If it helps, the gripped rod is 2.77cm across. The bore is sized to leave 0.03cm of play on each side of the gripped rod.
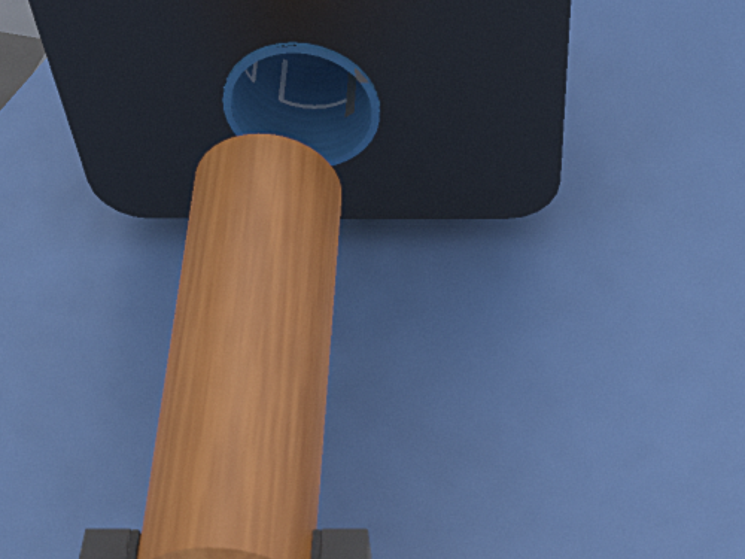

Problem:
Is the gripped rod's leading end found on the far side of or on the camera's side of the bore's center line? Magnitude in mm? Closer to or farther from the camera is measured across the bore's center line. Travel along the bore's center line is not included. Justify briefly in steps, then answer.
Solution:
Tip at (269, 181), bore at (301, 110)
Gap along the axis ≈ 22.8 mm
Pushed straight in, it lands at (278, 100)
Its miss has a component of 6.5 px towards the camera
Scale that way ≈ 3.84 px/mm
Offset = 6.5 / 3.84 = 1.7 mm
=> camera's side, 1.7 mm
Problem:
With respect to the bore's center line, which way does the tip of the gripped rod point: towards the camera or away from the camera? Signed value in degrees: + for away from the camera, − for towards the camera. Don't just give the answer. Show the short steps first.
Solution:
Tip at (269, 181)
50 mm back along its center line: (246, 389)
If it were straight, that would be at (246, 389)
The difference has a component of 0.0 px away from the camera
At about 3.48 px/mm, that's 0.0 / 3.48 = 0.0 mm
Its back end leans asin(0.0 / 50) = 0° that way
=> 0
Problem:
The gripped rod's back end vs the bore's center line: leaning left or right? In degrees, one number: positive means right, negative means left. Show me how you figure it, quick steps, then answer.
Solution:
Tip at (269, 181)
50 mm back along its center line: (246, 389)
If it were straight, that would be at (246, 389)
The difference has a component of 0.0 px right
At about 5.87 px/mm, that's 0.0 / 5.87 = 0.0 mm
Its back end leans asin(0.0 / 50) = 0° that way
=> 0
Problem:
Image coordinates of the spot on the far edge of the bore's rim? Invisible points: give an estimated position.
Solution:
(295, 161)
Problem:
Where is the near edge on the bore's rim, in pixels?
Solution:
(308, 54)
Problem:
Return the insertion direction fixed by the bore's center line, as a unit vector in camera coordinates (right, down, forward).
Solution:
[0.00, -0.85, 0.52]
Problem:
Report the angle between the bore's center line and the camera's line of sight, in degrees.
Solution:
42°
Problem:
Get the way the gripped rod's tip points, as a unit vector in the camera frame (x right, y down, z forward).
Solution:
[0.00, -0.85, 0.52]
